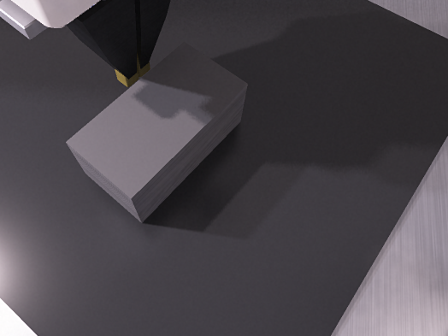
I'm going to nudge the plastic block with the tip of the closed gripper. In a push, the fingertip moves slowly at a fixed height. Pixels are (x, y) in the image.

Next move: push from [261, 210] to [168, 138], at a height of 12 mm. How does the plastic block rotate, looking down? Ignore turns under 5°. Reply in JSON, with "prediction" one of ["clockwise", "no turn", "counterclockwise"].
{"prediction": "no turn"}
